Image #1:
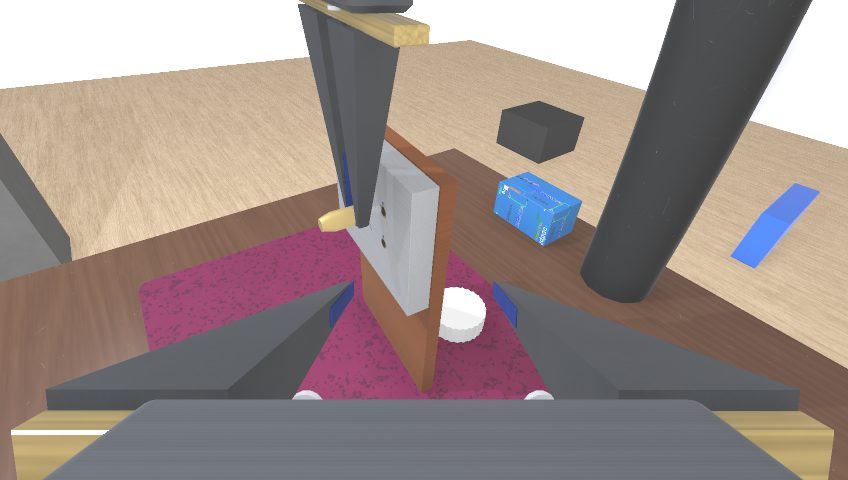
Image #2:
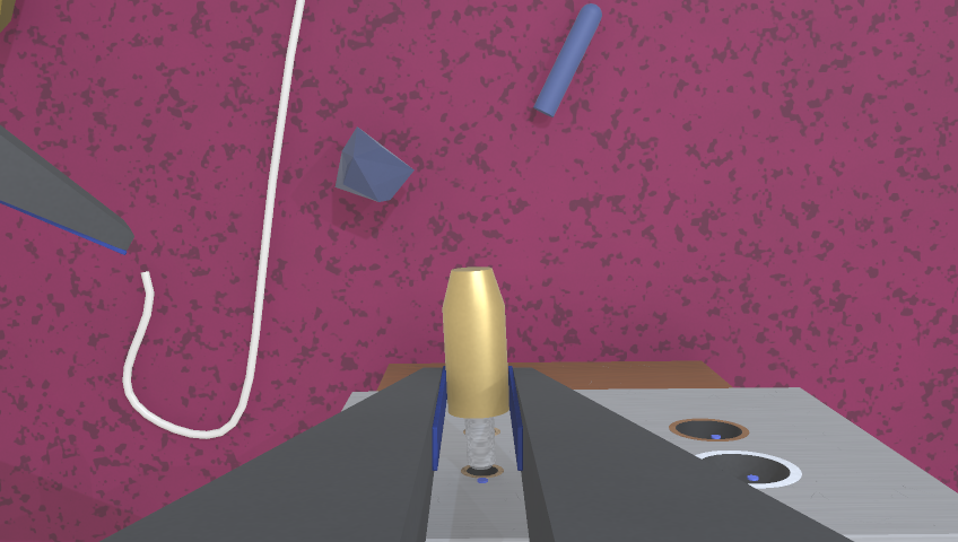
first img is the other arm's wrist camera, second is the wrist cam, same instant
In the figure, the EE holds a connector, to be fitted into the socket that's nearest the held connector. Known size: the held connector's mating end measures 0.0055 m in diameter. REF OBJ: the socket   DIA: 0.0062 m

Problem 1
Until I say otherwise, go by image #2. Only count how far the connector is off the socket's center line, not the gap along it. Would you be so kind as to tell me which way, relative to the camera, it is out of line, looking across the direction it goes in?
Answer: Toward the camera
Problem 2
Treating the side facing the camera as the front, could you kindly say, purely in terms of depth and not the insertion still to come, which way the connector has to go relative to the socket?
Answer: Toward the back
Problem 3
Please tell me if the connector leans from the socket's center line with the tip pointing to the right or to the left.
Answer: right
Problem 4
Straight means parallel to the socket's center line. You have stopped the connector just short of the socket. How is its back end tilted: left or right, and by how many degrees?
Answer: Left, 2°
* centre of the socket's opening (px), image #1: [383, 211]
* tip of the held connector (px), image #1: [380, 207]
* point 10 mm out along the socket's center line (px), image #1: [368, 215]
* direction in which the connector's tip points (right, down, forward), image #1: [0.84, -0.30, 0.46]
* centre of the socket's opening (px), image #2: [482, 470]
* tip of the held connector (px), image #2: [481, 466]
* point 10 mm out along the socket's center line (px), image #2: [481, 420]
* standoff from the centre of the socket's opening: 2.1 mm
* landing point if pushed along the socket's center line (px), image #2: [481, 476]
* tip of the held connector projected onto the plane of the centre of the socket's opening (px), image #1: [383, 206]
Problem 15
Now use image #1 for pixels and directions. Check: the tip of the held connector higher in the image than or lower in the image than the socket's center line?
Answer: higher
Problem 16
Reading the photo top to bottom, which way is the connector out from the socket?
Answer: Toward the top
